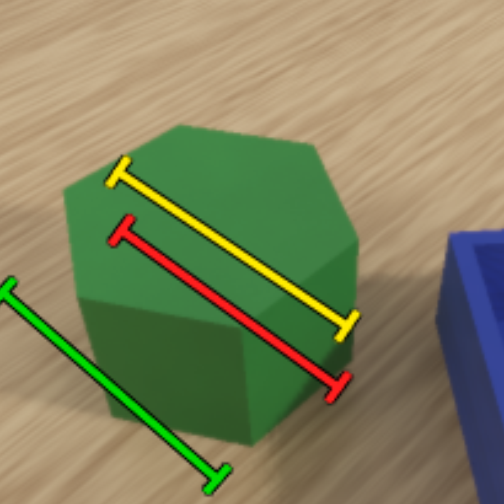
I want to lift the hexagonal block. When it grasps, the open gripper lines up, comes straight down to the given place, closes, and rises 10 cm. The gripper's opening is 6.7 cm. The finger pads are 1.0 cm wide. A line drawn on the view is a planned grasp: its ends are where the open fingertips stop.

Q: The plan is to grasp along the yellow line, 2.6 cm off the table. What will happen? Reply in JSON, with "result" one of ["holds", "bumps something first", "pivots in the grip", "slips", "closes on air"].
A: {"result": "holds"}
